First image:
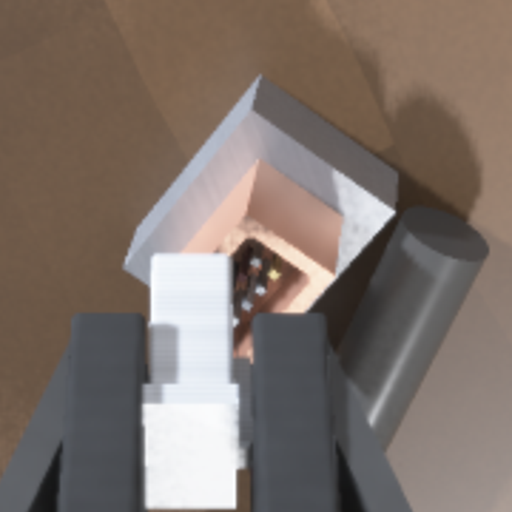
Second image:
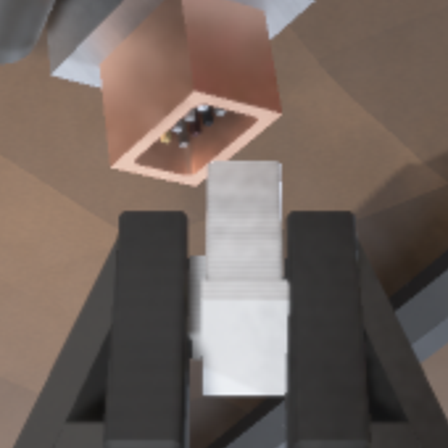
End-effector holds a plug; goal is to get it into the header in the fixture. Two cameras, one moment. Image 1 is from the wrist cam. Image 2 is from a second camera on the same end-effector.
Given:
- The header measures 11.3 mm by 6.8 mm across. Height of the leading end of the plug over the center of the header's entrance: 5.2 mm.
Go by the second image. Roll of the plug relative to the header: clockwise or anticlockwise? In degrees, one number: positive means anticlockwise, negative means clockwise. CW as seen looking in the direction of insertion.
34
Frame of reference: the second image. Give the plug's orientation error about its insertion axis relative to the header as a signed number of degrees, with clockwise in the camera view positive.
-34°
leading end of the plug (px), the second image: (243, 202)
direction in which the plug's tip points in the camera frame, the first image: [0.00, -0.70, 0.72]
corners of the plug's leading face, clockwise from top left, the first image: (151, 251), (231, 251), (230, 343), (154, 343)
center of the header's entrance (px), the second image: (195, 141)
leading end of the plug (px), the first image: (191, 298)
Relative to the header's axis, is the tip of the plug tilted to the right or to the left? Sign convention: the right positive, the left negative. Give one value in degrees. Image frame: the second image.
6
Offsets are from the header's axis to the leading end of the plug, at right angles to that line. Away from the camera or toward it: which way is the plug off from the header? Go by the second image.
away
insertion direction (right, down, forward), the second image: [-0.13, -0.86, 0.49]
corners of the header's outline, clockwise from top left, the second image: (130, 163), (198, 102), (261, 118), (191, 177)
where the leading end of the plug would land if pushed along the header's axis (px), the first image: (200, 269)
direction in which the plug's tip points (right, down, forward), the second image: [0.00, -0.70, 0.72]
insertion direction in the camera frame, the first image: [0.13, -0.47, 0.87]
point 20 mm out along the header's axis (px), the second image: (223, 344)
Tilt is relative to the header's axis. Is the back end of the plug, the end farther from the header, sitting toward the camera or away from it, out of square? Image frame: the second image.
Toward the camera
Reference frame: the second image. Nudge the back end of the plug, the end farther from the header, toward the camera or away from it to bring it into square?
Away from it
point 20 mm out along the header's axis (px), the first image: (214, 429)
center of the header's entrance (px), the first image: (242, 300)
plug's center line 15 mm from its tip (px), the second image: (244, 330)
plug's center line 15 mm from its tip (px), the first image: (191, 438)
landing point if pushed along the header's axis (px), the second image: (236, 152)
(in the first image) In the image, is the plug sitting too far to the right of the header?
No
